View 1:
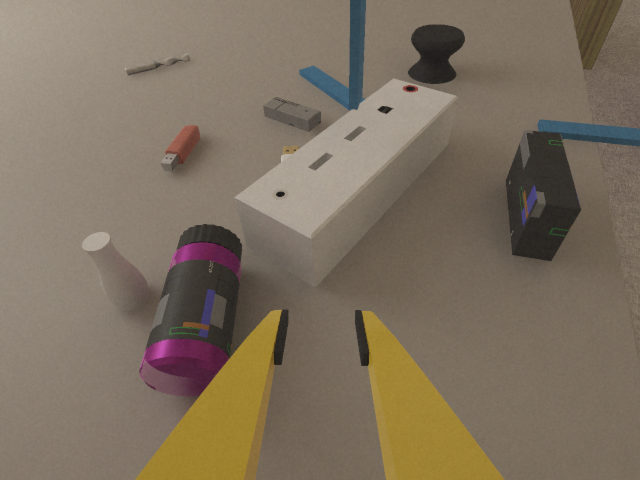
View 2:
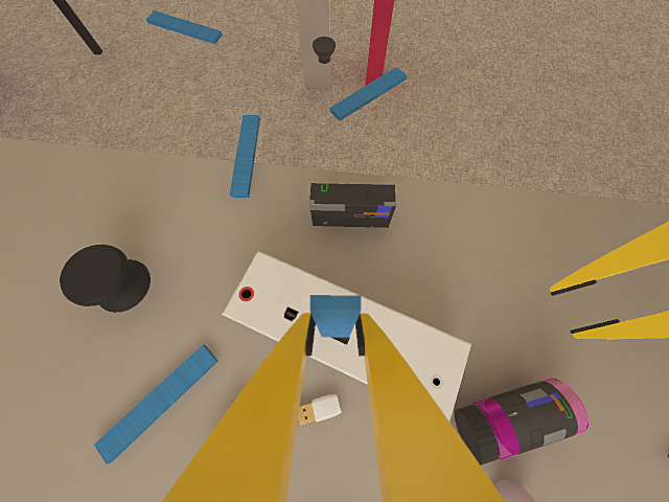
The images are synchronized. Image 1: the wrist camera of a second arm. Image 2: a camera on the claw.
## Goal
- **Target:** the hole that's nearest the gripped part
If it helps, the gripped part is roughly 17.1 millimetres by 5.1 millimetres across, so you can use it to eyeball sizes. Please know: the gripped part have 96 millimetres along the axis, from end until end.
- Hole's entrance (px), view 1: (355, 133)
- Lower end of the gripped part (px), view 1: (355, 102)
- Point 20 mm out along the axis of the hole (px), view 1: (356, 103)
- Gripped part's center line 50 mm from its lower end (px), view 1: (358, 9)
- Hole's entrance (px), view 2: (336, 335)
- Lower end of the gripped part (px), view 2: (335, 333)
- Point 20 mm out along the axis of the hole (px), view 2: (336, 332)
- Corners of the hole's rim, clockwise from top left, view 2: (326, 326), (350, 337), (347, 345), (323, 334)
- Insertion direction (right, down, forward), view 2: [0.00, 0.35, 0.94]
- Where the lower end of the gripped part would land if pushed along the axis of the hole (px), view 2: (335, 336)
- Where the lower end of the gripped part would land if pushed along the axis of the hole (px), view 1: (354, 132)
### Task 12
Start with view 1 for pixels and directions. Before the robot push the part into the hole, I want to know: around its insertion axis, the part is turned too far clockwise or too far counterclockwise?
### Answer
Too far counterclockwise
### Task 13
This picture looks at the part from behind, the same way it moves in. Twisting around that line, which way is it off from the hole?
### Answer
Counterclockwise.
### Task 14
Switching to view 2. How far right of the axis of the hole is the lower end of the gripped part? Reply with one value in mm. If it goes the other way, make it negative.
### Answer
-0.9
